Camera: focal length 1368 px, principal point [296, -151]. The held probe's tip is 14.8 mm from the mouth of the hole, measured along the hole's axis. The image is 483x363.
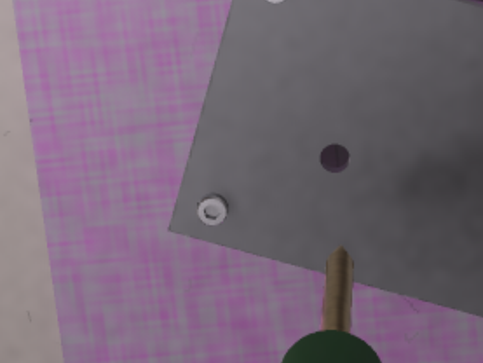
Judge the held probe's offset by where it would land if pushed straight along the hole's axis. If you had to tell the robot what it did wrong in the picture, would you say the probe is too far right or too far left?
I'd say it's too far right.
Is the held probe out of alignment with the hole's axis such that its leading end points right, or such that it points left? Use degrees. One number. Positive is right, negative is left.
2
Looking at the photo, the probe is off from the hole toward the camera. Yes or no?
No
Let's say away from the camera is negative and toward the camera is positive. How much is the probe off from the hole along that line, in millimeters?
-7 mm
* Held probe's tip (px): [341, 246]
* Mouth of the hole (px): [334, 158]
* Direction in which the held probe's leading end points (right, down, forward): [0.06, -0.14, 0.99]
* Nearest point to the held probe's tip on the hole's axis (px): [335, 199]
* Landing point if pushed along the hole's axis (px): [340, 202]
